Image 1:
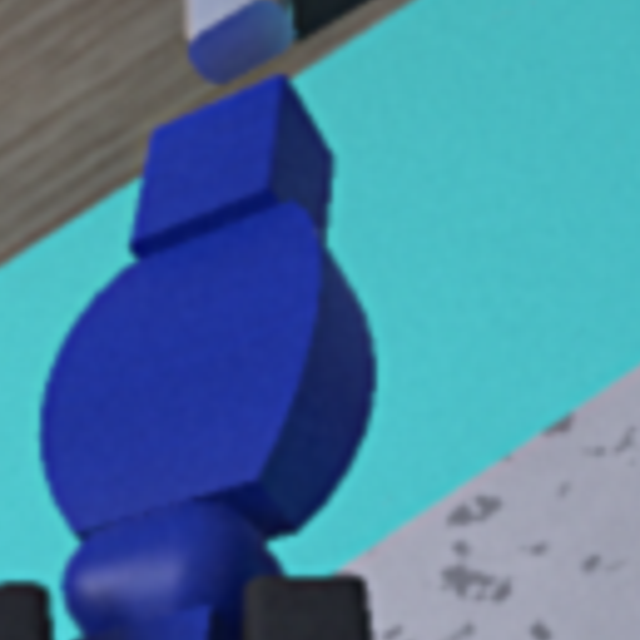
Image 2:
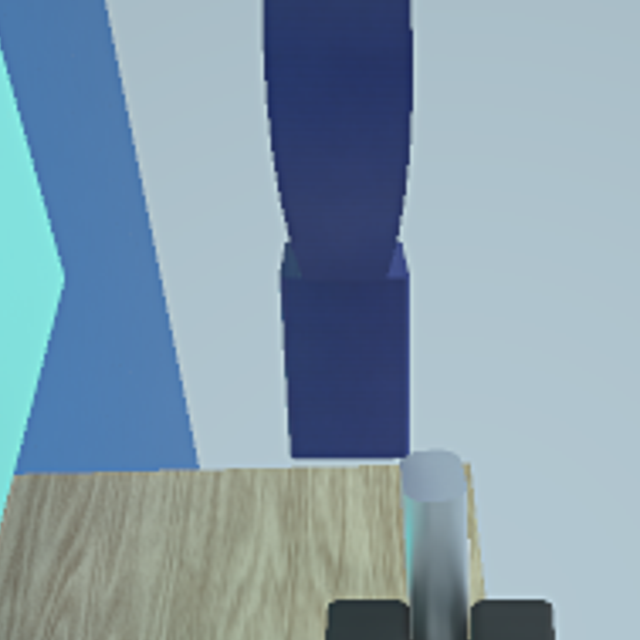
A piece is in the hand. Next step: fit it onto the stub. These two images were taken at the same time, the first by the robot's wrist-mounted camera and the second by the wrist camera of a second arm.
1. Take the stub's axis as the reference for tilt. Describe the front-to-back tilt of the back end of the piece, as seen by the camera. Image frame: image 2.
Leaning away from the camera
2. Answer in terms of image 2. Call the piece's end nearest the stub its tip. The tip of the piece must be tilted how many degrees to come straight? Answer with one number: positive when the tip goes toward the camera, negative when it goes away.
-8.0°
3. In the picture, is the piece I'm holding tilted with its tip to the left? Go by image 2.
Yes
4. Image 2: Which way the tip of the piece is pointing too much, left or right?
It points too much to the left.
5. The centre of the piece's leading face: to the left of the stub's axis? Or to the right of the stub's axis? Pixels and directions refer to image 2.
left
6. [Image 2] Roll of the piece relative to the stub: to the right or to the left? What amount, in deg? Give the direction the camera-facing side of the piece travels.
left, 1.6 degrees
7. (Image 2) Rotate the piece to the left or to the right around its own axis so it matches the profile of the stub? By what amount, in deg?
right, 1.6 degrees
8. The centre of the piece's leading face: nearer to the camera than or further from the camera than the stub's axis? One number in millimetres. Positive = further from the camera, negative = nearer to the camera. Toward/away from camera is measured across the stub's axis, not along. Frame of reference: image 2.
4.0
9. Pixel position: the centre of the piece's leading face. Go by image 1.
(243, 145)
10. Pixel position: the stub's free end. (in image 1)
(240, 42)
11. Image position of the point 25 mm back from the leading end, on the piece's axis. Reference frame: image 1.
(215, 323)
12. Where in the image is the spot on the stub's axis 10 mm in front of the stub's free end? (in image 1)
(246, 106)
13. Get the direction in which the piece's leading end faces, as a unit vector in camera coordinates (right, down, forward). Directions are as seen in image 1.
[0.16, -0.81, 0.56]
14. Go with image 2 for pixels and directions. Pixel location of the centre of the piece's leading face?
(349, 432)
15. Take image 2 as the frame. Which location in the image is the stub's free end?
(433, 475)
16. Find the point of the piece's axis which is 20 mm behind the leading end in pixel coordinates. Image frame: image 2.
(343, 222)
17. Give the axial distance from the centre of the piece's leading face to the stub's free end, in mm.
3.1 mm
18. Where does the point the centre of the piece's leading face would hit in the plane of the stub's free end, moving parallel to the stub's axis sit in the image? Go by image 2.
(351, 459)
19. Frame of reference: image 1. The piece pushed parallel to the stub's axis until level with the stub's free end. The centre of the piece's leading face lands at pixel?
(241, 125)
